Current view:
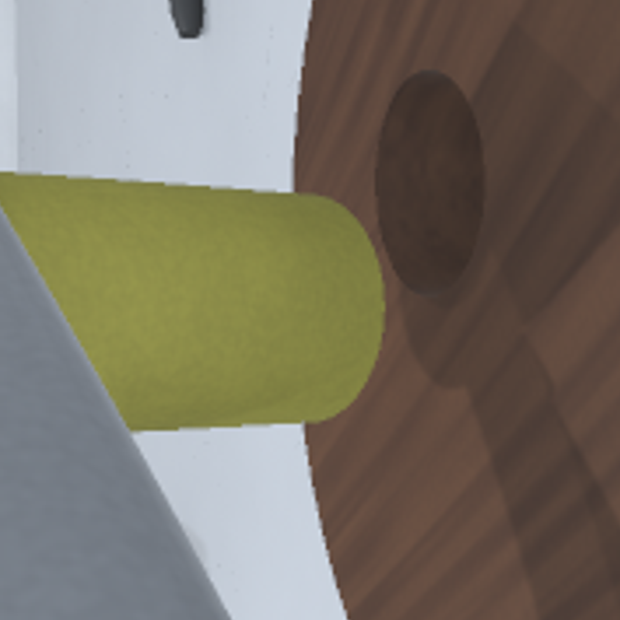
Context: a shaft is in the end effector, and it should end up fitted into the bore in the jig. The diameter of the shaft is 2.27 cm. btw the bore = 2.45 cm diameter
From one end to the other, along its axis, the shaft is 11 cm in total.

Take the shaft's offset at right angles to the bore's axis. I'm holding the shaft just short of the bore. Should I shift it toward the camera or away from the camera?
I should shift it away from the camera.
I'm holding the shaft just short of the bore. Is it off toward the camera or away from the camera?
It's off toward the camera.
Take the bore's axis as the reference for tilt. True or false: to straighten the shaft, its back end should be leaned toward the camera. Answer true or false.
false
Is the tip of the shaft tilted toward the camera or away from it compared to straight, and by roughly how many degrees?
Away from the camera, 17.0°
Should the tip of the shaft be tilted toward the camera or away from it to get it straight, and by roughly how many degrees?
Toward the camera, 17.0°
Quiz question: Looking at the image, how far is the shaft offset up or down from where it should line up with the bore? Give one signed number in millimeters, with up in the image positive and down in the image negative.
-13 mm
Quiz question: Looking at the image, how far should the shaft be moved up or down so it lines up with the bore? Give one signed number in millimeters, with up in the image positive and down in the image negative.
+13 mm
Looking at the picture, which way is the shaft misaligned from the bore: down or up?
Down
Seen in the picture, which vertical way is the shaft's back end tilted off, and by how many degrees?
Up, 2.1°
